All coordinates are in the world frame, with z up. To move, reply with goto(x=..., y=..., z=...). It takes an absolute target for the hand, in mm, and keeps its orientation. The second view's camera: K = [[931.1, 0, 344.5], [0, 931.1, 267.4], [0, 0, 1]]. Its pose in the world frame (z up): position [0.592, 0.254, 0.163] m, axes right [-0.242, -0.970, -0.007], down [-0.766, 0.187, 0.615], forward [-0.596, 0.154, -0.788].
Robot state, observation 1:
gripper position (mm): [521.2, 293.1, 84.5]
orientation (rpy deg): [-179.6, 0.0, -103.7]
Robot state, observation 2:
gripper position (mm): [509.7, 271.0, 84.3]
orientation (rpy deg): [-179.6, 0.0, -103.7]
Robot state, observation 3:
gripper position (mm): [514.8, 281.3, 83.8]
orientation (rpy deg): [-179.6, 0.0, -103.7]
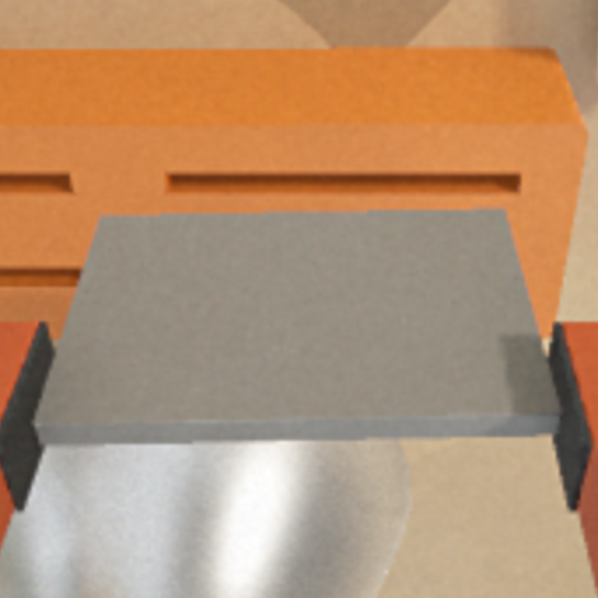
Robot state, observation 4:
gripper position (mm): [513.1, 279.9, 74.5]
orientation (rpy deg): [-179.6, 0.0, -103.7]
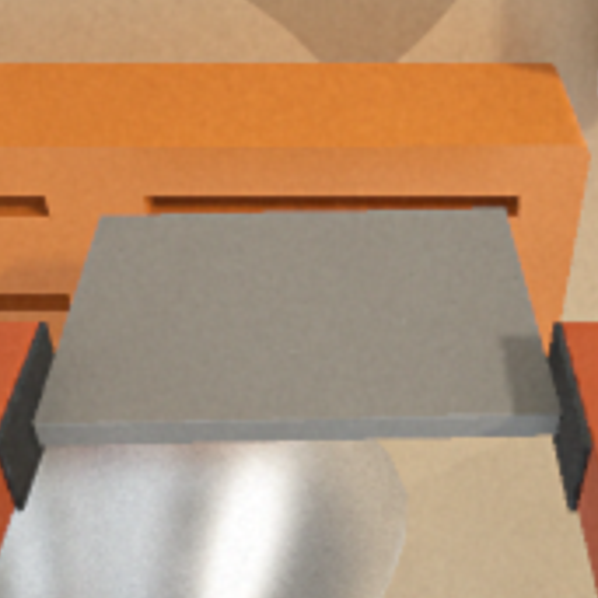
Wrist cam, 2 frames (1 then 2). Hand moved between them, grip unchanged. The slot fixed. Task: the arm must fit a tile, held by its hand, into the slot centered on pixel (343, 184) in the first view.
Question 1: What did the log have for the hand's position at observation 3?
[514.8, 281.3, 83.8]
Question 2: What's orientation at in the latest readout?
[-179.6, 0.0, -103.7]
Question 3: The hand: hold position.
goto(x=513.1, y=279.9, z=74.5)
